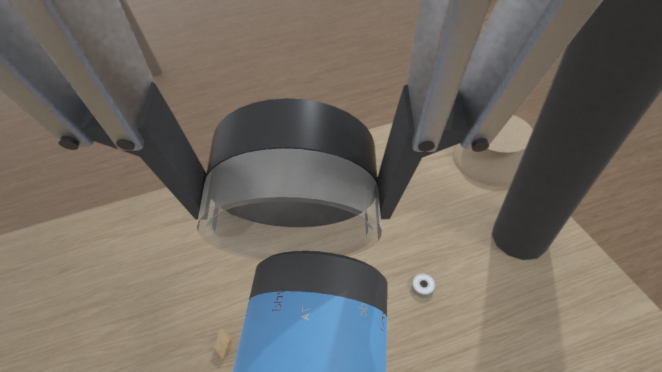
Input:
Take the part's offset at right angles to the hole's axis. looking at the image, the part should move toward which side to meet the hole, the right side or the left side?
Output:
the left side
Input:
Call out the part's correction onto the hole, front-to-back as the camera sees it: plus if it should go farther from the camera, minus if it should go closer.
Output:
-20 mm
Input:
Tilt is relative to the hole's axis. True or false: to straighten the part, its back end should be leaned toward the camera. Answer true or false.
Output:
false
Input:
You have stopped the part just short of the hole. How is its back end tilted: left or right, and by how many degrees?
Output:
Left, 7°
